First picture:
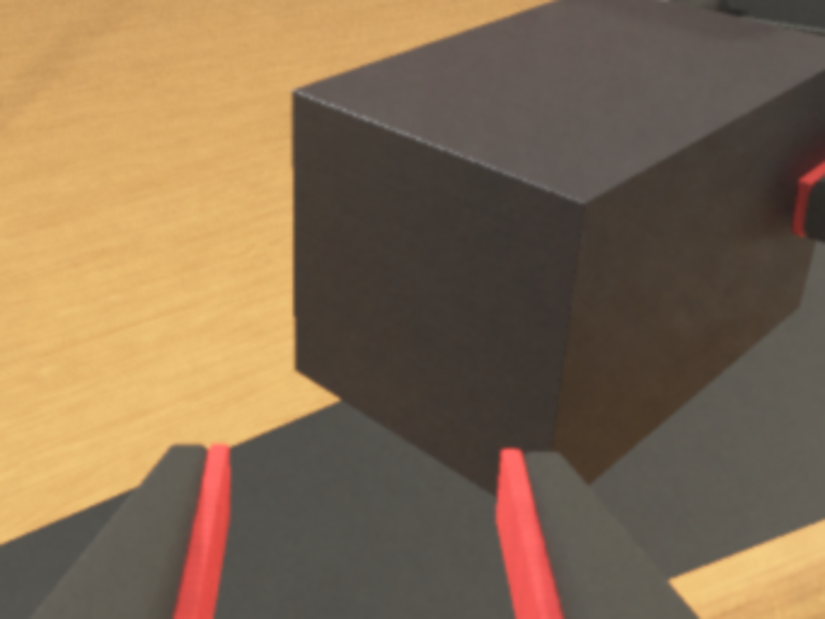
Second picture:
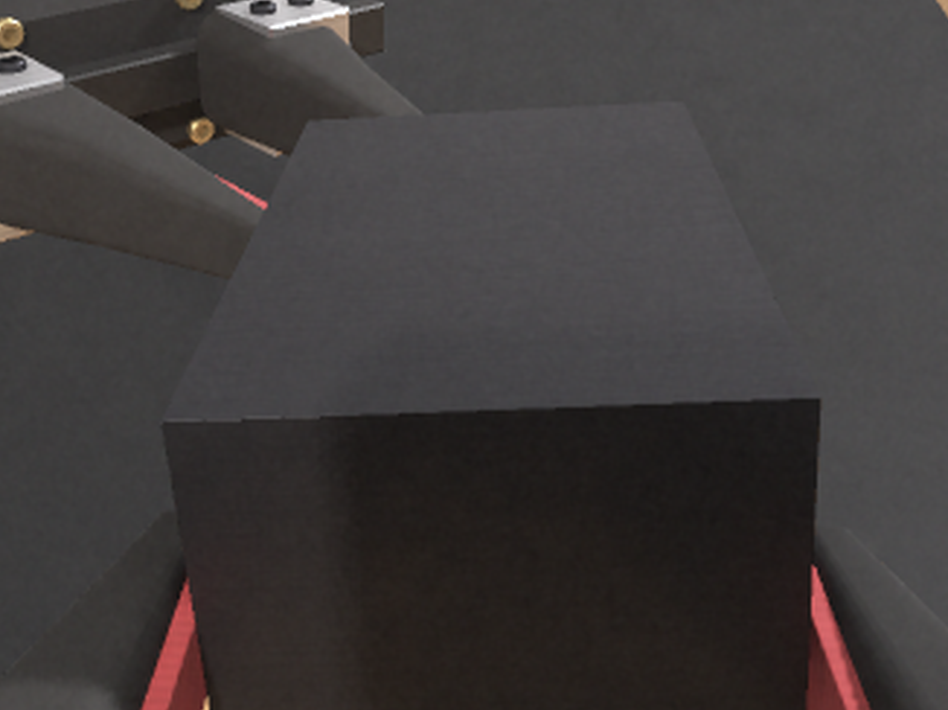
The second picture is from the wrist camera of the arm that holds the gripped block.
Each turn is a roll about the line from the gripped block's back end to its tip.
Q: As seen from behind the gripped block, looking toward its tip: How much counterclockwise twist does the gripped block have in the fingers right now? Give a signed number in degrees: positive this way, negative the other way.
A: 4
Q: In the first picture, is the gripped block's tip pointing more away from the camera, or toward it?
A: Toward
